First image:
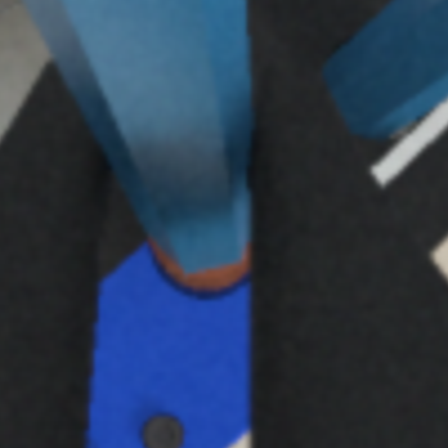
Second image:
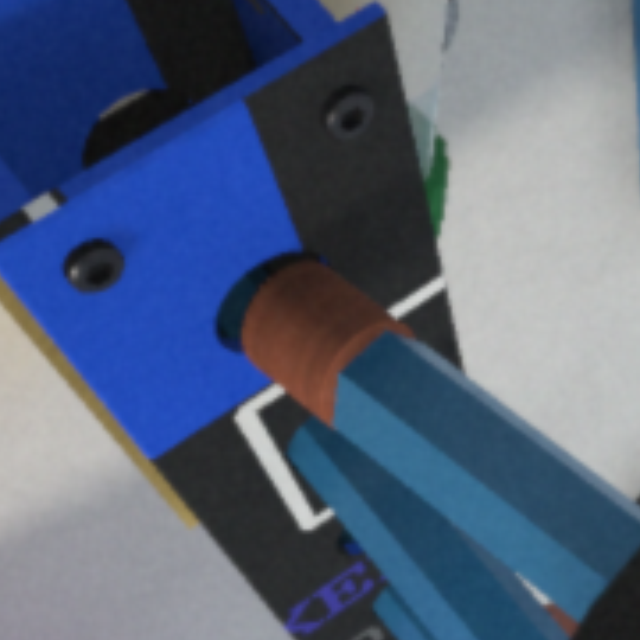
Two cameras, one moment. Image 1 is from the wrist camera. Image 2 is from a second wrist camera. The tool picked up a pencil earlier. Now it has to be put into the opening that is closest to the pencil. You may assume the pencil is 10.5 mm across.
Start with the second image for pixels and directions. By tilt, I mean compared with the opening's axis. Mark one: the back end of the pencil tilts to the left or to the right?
right
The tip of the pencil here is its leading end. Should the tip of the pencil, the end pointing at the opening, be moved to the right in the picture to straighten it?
Yes
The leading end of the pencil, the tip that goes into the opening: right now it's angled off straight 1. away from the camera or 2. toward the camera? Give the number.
1
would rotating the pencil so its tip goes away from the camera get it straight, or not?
no
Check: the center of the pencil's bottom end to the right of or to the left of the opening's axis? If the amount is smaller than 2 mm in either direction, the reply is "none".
none
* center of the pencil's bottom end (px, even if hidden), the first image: [207, 238]
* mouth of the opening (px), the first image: [205, 241]
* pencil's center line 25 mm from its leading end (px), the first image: [195, 196]
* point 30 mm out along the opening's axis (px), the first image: [272, 195]
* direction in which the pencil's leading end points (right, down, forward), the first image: [0.09, 0.23, 0.97]
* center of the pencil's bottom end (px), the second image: [285, 312]
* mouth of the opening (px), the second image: [275, 303]
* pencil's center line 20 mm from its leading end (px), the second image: [449, 439]
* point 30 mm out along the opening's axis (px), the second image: [490, 562]
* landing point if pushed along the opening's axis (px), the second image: [277, 303]
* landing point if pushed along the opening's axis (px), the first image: [205, 239]
